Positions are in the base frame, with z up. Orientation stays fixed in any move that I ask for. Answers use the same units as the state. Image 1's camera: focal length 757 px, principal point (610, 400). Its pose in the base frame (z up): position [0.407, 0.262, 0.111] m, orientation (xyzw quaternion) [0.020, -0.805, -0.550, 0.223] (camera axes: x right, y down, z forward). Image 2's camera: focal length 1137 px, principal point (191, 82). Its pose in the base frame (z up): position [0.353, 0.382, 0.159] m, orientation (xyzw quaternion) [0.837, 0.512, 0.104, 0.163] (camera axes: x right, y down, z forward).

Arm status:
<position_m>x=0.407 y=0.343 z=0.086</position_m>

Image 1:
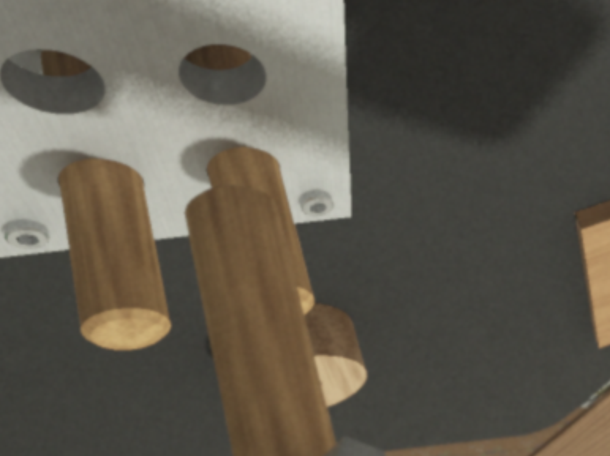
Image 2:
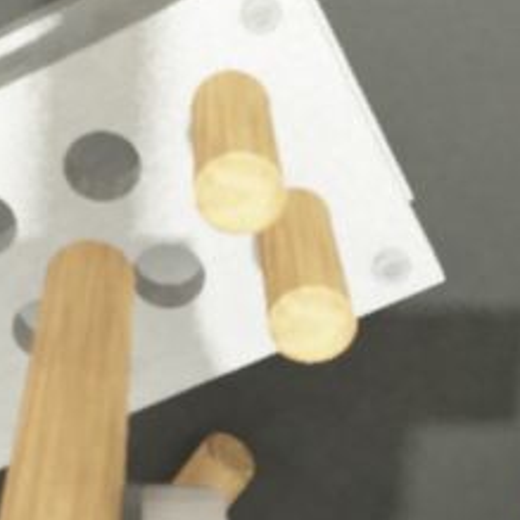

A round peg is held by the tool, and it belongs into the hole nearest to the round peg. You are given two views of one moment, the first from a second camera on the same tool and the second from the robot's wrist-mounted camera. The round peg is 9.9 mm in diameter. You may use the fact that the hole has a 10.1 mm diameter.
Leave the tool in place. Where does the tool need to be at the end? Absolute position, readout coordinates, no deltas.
x=0.407 y=0.343 z=0.086
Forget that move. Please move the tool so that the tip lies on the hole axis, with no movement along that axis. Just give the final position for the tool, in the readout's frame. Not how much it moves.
x=0.404 y=0.344 z=0.086
